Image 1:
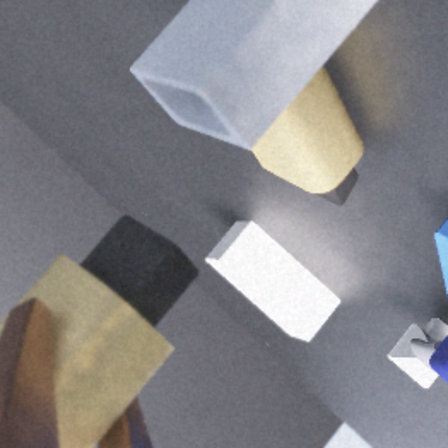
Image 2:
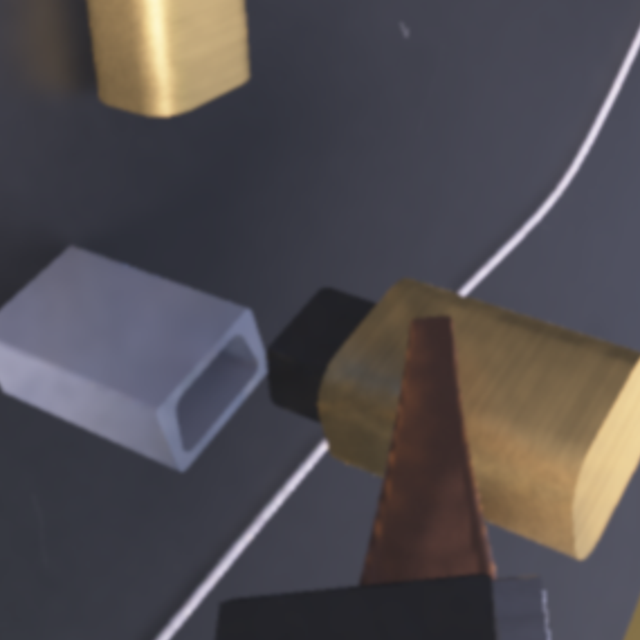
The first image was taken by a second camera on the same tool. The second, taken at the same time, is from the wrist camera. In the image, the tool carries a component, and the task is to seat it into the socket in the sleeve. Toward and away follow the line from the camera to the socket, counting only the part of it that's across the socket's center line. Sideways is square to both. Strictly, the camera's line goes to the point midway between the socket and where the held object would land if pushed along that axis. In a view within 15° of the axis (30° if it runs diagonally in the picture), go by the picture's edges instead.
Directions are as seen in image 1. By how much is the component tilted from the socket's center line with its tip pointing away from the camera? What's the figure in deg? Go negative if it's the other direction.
0.0
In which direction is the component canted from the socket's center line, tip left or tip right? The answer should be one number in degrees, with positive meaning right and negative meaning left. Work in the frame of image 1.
0.0
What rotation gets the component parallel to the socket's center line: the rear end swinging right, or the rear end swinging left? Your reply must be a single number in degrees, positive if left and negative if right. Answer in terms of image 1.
0.0
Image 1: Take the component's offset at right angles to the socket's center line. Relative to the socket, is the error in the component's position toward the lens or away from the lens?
Away from the lens
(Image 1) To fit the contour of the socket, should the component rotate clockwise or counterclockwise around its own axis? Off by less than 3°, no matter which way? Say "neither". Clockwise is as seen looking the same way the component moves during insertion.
neither
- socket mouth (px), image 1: x=187, y=107
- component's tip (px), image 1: x=163, y=243
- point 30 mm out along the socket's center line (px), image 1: x=47, y=269
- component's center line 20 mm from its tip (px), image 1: x=75, y=348
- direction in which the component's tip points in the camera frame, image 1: [0.65, -0.74, 0.16]
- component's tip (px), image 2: x=300, y=339
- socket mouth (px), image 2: x=216, y=389
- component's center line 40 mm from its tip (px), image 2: x=601, y=449
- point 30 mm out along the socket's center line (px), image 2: x=405, y=465
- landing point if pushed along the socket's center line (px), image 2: x=202, y=304
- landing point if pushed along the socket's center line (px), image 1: x=230, y=164
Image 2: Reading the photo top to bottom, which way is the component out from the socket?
Toward the top
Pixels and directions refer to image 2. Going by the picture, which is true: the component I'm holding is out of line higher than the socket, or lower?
higher
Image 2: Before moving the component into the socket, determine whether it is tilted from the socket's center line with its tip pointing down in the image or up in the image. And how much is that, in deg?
0.0°
